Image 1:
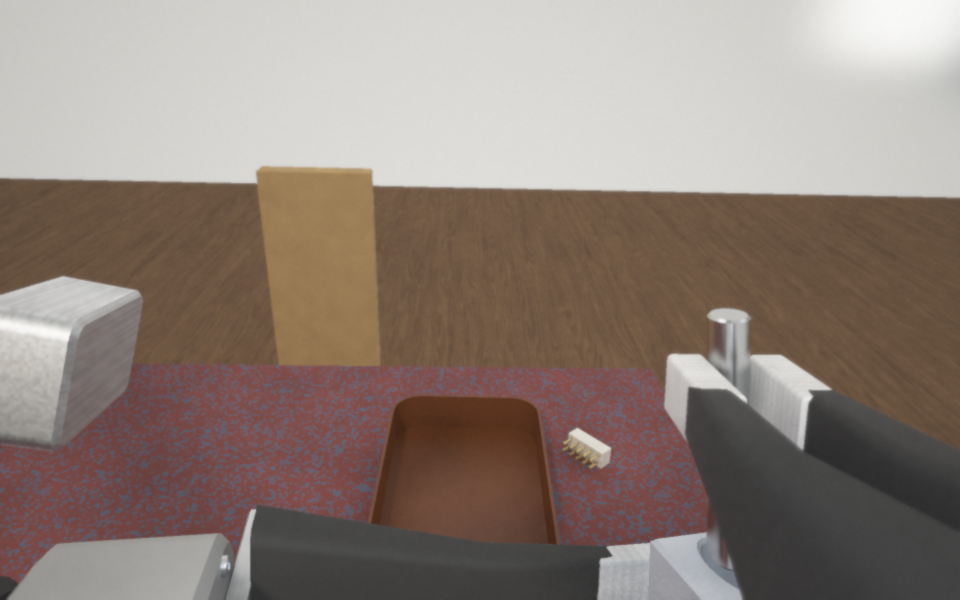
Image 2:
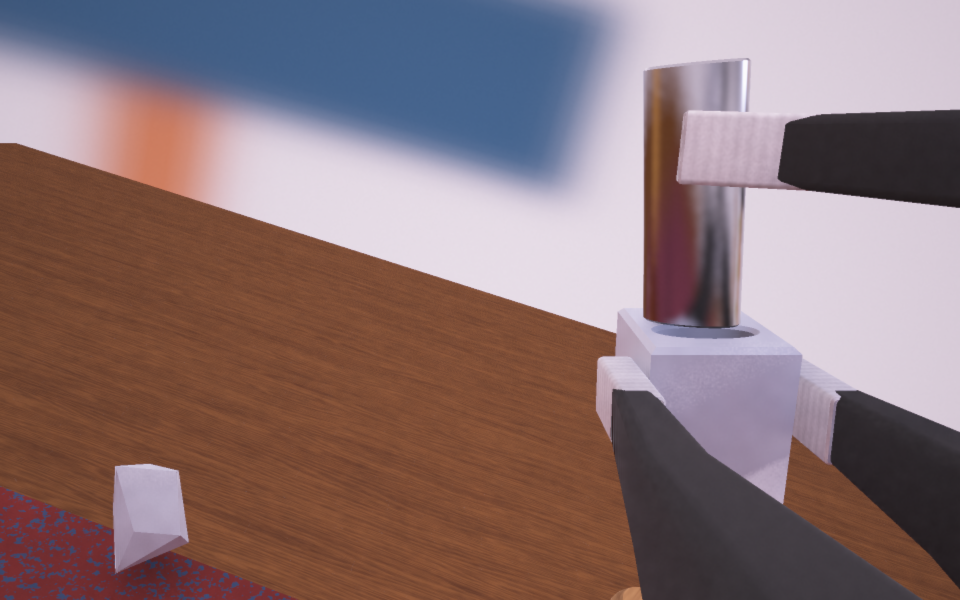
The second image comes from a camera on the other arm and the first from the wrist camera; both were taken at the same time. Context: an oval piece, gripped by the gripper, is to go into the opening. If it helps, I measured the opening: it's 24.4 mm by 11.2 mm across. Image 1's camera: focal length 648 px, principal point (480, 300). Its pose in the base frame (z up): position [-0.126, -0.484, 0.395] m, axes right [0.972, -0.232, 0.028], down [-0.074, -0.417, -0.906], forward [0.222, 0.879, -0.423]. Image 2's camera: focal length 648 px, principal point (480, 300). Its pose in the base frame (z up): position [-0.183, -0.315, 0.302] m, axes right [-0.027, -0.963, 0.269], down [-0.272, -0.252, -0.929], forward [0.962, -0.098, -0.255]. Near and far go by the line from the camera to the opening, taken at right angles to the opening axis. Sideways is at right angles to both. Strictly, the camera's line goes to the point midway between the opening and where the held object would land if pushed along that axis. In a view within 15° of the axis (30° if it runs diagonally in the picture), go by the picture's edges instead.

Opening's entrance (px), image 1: (734, 564)
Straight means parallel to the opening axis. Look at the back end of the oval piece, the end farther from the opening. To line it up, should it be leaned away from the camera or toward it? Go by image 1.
Toward it
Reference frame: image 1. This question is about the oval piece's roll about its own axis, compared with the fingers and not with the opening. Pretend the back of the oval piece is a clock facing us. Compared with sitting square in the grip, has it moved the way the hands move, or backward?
It has moved the way the hands move, 14.1°.
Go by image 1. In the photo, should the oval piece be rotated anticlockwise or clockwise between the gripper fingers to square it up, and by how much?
It should be rotated 14.1° anticlockwise between the fingers.
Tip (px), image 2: (690, 321)
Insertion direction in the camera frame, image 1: [0.01, 0.99, 0.17]
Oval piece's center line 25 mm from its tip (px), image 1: (727, 452)
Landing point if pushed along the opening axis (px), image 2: (689, 330)
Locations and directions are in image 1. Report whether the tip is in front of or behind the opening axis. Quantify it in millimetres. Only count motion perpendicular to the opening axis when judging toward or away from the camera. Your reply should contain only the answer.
Behind, 3 mm
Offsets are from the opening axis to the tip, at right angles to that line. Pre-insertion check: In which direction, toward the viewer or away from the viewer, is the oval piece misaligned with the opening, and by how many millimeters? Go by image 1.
Away from the viewer, 3 mm
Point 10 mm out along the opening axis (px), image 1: (736, 527)
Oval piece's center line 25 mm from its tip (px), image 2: (692, 220)
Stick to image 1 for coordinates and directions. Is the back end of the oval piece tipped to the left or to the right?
left
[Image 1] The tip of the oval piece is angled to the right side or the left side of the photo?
It is angled to the right side.
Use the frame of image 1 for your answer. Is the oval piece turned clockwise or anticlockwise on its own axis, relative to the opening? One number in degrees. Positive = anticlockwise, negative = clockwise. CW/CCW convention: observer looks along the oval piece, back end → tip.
-27.9
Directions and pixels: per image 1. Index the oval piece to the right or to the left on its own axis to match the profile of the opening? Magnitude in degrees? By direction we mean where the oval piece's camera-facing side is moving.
Right, 27.9°
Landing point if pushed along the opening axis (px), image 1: (726, 556)
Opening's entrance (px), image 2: (705, 330)
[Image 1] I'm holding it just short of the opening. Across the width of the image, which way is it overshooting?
To the left.
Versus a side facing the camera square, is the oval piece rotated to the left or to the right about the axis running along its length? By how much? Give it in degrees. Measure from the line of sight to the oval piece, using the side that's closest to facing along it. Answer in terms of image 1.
Right, 4.7°
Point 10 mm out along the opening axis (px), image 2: (708, 290)
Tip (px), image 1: (727, 548)
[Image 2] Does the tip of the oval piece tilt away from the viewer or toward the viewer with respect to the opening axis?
Away
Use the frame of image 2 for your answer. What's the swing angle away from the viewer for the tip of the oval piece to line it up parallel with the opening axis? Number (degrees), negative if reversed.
-1.7
